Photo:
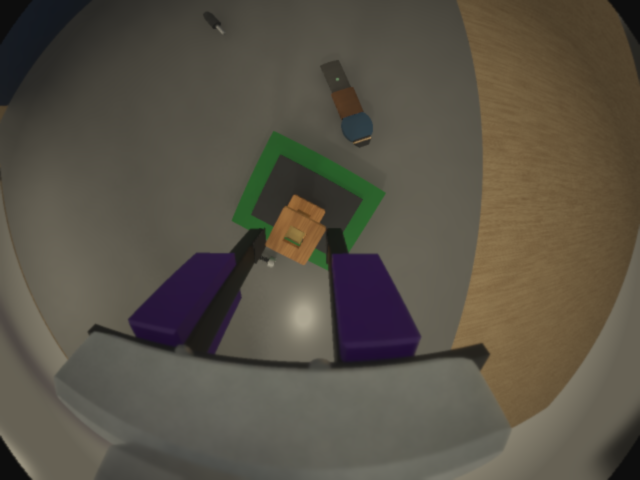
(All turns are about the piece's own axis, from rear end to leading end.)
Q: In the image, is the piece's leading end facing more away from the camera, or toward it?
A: Away

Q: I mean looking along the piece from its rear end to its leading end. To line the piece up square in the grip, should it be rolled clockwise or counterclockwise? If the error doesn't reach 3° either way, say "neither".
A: Counterclockwise
